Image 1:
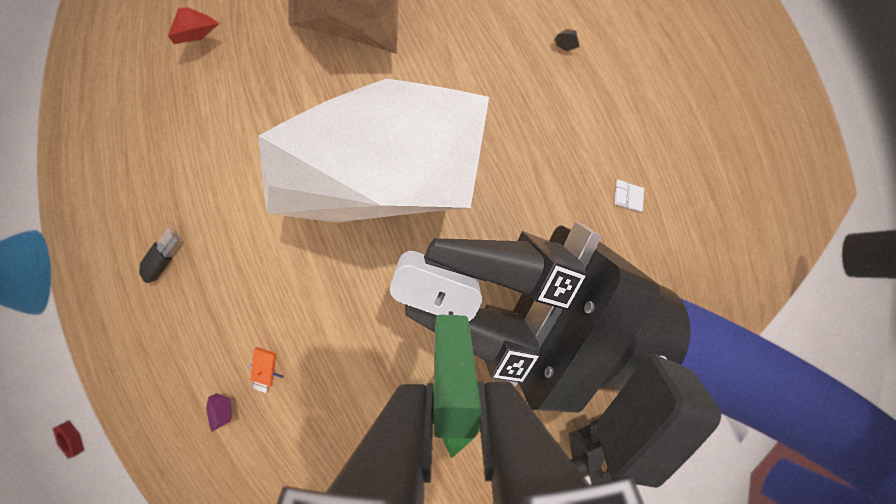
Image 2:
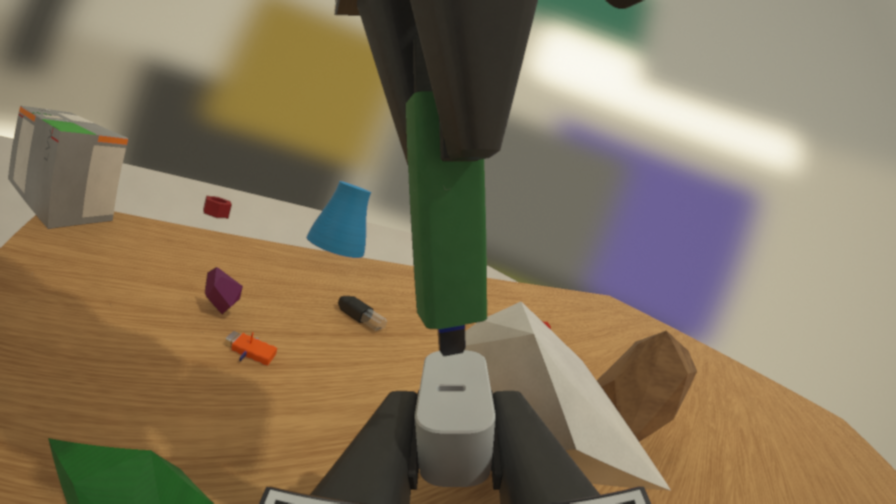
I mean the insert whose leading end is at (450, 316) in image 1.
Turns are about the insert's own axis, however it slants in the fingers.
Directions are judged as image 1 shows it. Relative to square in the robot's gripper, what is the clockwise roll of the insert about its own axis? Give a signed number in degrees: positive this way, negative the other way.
5
